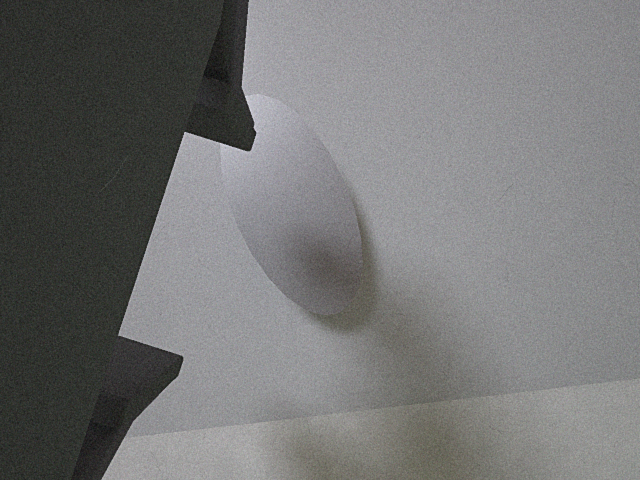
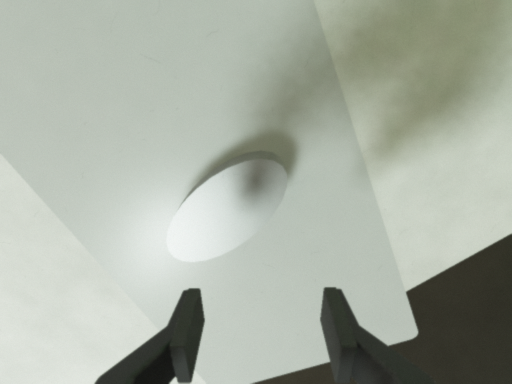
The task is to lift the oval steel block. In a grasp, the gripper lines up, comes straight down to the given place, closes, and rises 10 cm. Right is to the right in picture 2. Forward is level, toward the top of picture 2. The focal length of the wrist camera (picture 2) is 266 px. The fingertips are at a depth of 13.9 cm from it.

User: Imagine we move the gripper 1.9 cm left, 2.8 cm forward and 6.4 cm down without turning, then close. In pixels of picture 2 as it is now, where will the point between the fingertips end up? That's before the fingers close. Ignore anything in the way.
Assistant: [234, 201]

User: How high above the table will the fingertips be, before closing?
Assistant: 1.1 cm

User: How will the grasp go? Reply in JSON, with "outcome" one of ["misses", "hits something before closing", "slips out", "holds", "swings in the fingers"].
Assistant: {"outcome": "hits something before closing"}
